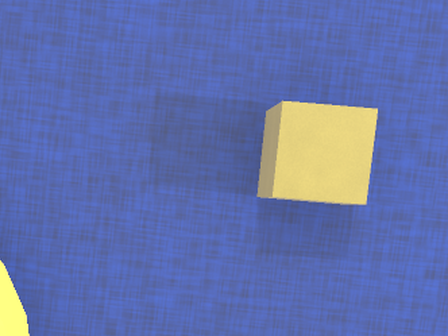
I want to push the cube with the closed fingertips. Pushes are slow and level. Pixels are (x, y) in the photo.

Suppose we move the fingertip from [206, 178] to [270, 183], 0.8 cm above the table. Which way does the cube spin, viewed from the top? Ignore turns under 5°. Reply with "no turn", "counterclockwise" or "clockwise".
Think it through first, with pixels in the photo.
In the photo, it goes mostly right.
The center of mass is at [313, 155]. Projected to the push's height, it's at [307, 157].
The push's line passes below the center of mass.
Pushing right, below the center of mass, turns it counterclockwise.
Answer: counterclockwise
